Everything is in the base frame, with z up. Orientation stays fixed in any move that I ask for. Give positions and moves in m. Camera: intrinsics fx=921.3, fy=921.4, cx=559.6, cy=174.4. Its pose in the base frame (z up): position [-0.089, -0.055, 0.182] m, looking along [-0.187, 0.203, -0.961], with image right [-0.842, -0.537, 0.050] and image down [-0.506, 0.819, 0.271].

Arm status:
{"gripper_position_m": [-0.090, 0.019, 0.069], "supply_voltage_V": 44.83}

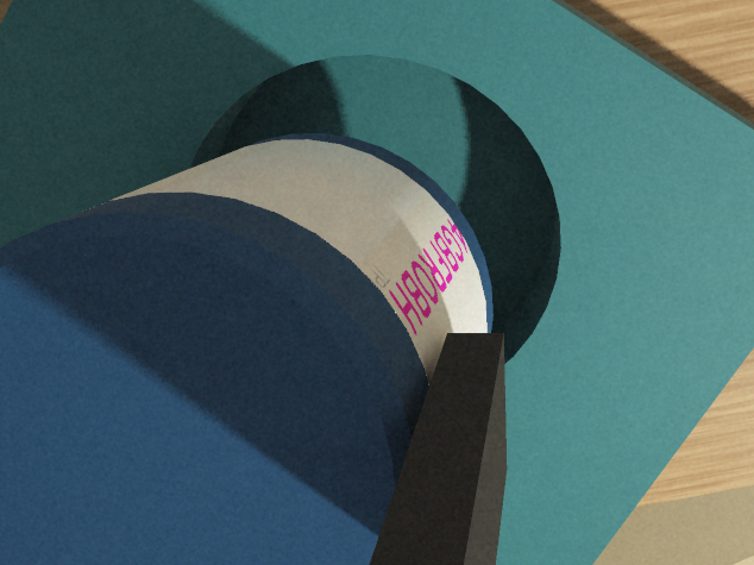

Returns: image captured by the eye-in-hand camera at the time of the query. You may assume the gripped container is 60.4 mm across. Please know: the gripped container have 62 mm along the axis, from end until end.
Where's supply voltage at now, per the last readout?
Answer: 44.83 V

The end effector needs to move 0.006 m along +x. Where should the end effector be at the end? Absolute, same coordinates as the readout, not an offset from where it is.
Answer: [-0.084, 0.019, 0.069]
